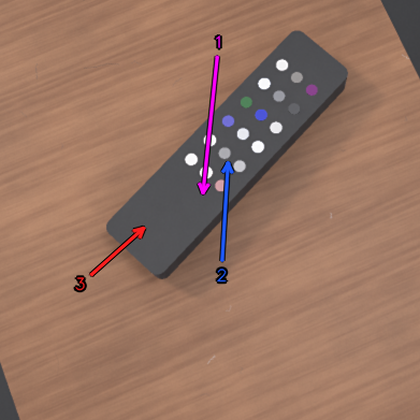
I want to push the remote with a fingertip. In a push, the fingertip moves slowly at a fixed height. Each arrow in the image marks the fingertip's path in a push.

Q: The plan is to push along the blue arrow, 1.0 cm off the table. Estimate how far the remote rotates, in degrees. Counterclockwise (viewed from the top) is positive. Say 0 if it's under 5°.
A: -14
